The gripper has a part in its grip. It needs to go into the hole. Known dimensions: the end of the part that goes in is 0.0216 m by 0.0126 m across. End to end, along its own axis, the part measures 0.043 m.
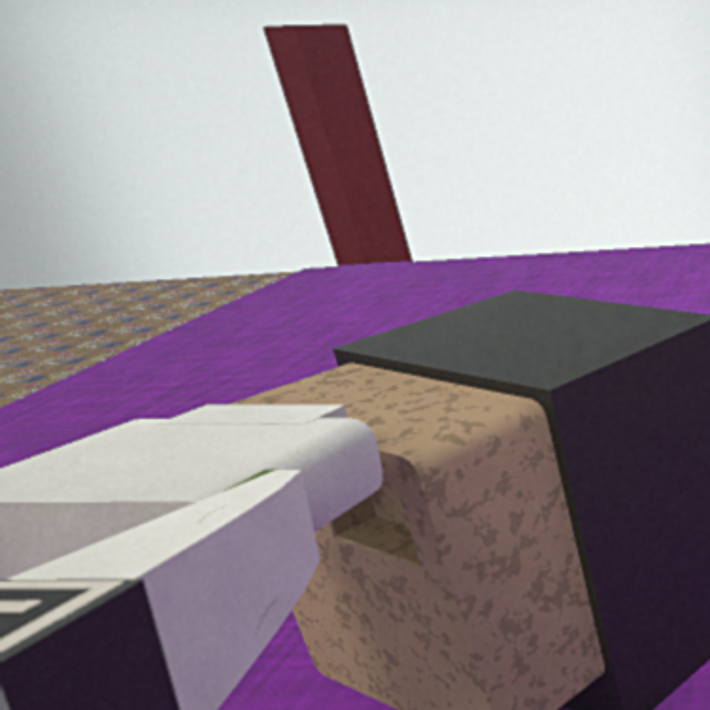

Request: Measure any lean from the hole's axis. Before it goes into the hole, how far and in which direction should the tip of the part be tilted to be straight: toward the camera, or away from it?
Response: 30° toward the camera
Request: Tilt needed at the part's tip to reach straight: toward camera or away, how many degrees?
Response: Toward, 30°
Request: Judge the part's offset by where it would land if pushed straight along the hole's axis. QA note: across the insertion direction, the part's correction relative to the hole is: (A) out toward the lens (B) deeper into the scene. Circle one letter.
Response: B
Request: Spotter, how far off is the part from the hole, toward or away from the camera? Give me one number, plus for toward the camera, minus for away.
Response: +6.6 mm
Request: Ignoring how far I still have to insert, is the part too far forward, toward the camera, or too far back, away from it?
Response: It's too far forward.
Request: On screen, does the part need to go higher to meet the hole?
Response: No
